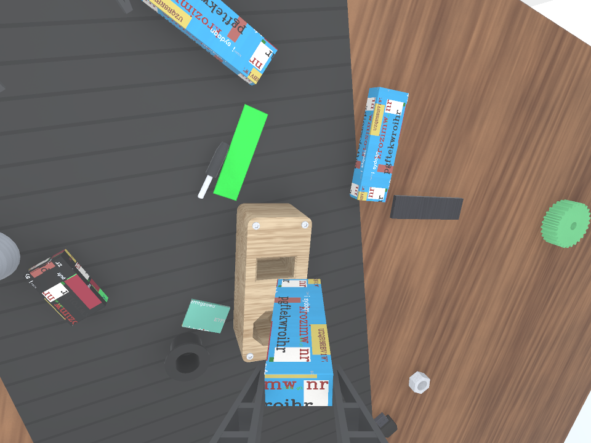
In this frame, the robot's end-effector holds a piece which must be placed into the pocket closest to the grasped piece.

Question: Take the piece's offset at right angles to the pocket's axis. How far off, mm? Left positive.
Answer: -4.9 mm

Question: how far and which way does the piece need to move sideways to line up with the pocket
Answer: 4.9 mm left

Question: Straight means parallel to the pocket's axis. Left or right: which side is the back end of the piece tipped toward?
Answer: Left

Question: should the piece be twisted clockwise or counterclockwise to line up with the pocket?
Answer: clockwise

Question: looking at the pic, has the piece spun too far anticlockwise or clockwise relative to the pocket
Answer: anticlockwise

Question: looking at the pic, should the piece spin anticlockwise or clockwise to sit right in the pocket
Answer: clockwise
